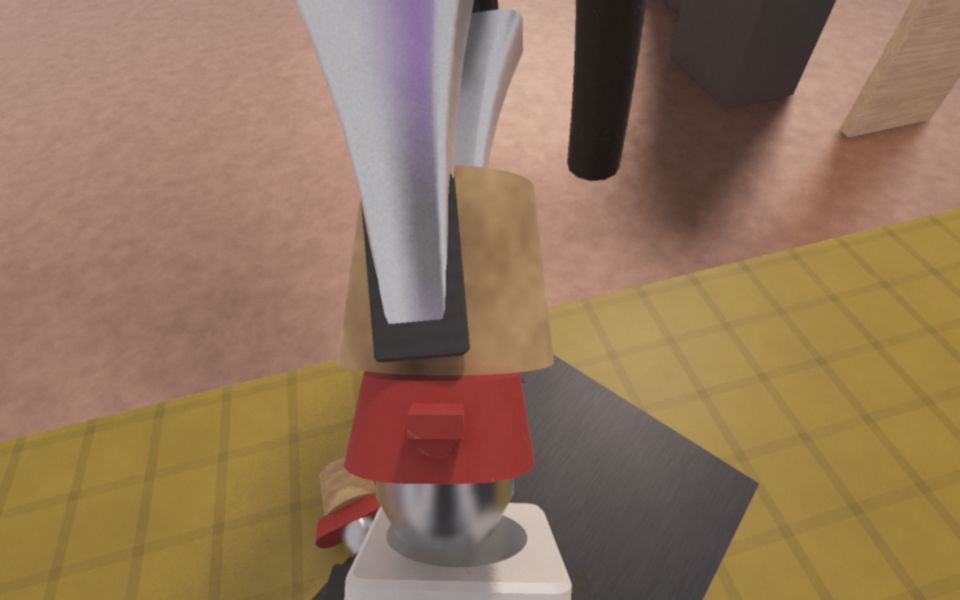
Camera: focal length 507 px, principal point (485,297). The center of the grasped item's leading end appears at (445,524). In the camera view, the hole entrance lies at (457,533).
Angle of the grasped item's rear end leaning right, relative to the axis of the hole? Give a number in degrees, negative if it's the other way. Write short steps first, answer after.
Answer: Leading end at (445,524)
20 mm back along its center line: (446,416)
If it were straight, that would be at (449,415)
The difference has a component of 3.2 px left
At about 5.36 px/mm, that's 3.2 / 5.36 = 0.6 mm
Its rear end leans asin(0.6 / 20) = 2° that way, so its leading end points right
=> -2
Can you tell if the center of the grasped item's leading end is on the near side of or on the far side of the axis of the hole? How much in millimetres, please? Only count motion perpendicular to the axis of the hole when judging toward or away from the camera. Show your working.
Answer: Leading end at (445,524), hole at (457,533)
Gap along the axis ≈ 4.3 mm
Pushed straight in, it lands at (444,548)
Its miss has a component of 15.5 px to the near side
Scale that way ≈ 2.26 px/mm
Offset = 15.5 / 2.26 = 6.9 mm
=> 6.9 mm to the near side
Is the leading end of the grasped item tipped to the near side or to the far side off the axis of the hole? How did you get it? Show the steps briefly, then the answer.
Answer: If it were straight, the grasped item would be seen about 68° from end-on
It's seen about 66° from end-on
Its rear end leans 68 - 66 = 2° to the near side, so its leading end points to the far side
=> far side
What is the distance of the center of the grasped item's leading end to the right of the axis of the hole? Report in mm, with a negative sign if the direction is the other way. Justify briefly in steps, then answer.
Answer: Leading end at (445,524), hole at (457,533)
Gap along the axis ≈ 4.3 mm
Pushed straight in, it lands at (444,548)
Its miss has a component of 12.3 px left
Scale that way ≈ 5.21 px/mm
Offset = 12.3 / 5.21 = 2.4 mm
=> -2.4
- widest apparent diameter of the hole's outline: 142 px
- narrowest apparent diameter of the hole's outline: 60 px
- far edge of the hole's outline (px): (457,507)
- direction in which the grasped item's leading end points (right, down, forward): [-0.01, 1.00, -0.01]
